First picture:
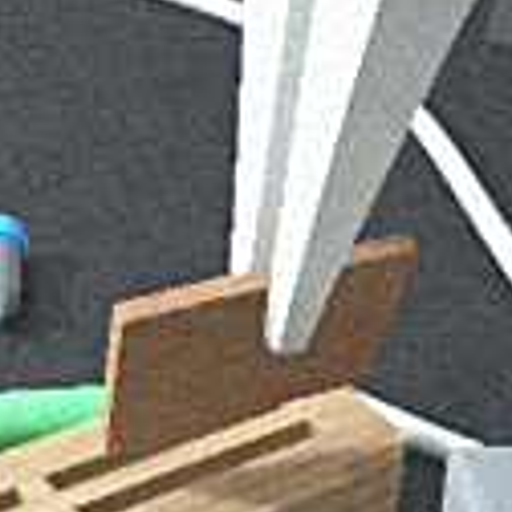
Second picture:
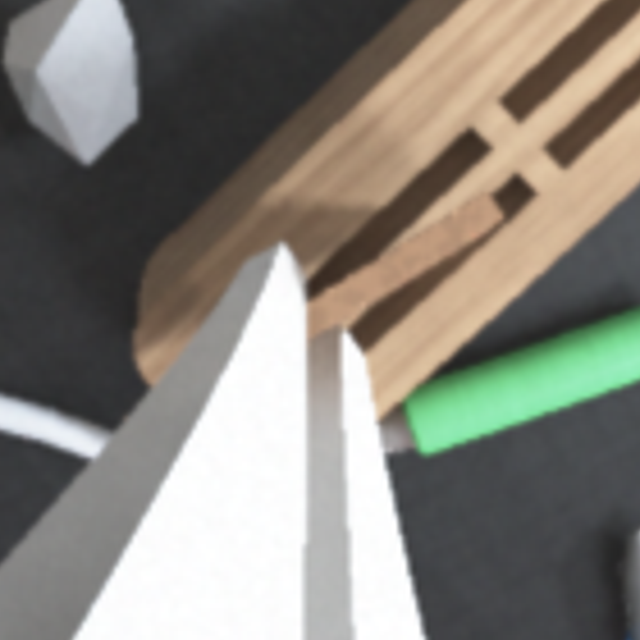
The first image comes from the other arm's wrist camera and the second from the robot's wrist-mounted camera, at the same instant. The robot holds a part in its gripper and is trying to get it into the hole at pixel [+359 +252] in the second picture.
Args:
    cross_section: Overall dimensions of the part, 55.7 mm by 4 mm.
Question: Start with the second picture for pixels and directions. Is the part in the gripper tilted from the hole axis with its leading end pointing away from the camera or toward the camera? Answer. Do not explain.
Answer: Away

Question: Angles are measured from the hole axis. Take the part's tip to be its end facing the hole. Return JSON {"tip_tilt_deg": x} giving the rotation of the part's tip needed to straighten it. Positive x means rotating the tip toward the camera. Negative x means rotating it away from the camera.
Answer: {"tip_tilt_deg": 26}

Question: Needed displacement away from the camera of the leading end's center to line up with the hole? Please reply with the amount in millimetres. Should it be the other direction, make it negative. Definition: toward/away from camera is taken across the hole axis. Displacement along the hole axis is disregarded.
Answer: -4.3

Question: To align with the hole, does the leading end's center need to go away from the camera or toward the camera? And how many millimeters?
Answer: 4.3 mm toward

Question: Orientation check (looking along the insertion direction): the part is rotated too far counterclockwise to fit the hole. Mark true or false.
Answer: False

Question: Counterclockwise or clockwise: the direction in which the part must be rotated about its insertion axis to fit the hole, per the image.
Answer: counterclockwise

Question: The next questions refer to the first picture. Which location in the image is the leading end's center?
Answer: x=235, y=408

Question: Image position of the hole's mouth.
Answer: x=202, y=469

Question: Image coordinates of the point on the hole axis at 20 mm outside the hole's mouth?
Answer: x=206, y=385

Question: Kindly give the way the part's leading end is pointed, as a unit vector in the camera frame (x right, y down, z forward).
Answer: [-0.08, 0.44, 0.89]

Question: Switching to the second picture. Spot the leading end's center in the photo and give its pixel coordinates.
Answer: x=335, y=312

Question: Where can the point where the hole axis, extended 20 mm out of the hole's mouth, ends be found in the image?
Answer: x=372, y=301

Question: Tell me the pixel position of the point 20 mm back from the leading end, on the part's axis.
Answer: x=326, y=314

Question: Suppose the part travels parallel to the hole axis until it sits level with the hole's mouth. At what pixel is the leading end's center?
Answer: x=329, y=282

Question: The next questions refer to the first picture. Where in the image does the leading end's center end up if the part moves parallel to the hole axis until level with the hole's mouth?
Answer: x=232, y=456
